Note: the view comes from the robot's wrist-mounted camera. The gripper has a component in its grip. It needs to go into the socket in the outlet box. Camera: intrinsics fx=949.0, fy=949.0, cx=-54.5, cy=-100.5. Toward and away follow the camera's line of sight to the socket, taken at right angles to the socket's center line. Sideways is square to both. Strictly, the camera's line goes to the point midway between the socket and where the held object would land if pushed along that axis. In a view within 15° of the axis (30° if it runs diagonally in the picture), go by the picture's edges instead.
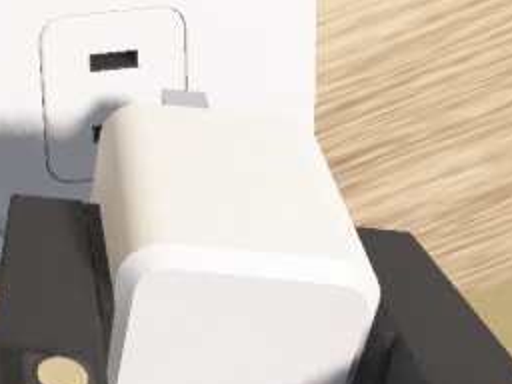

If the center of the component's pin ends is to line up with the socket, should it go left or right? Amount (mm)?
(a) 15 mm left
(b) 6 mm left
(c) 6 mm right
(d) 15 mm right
b
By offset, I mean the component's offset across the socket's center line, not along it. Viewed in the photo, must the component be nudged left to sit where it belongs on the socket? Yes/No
Yes
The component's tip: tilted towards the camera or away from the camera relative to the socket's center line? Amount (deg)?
5 degrees towards
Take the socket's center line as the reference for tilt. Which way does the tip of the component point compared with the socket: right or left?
Right
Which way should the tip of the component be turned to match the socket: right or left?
Left
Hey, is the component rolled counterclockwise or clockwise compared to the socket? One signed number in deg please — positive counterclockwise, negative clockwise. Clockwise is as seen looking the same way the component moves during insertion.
-8
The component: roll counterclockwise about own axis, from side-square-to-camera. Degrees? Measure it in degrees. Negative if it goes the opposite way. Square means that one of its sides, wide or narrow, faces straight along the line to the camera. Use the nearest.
-19
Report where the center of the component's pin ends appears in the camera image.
(175, 127)
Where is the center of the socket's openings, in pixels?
(115, 96)
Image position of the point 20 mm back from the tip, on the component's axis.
(197, 224)
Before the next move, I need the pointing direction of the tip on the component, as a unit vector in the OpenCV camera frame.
[0.08, -0.41, 0.91]
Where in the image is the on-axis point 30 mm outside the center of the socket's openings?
(168, 197)
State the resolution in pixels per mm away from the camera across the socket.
5.6
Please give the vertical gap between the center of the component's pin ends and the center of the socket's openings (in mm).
13
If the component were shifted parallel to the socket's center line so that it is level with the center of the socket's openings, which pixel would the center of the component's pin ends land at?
(151, 88)
